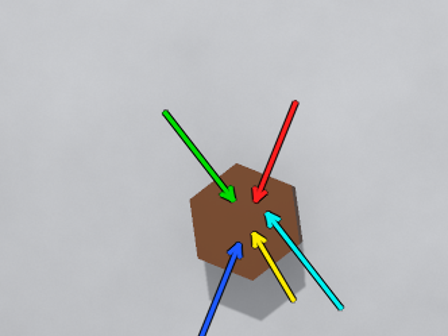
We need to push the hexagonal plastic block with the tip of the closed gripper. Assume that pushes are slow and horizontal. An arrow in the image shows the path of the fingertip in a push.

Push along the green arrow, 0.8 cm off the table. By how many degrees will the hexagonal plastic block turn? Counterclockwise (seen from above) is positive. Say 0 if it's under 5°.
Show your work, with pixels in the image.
The push goes from (165, 112) to (232, 199).
In the image, it goes mostly down.
The center of mass is at (248, 221).
The push's line passes through the center of mass.
Pushing down, through the center of mass, slides it with almost no turn.
Answer: 0
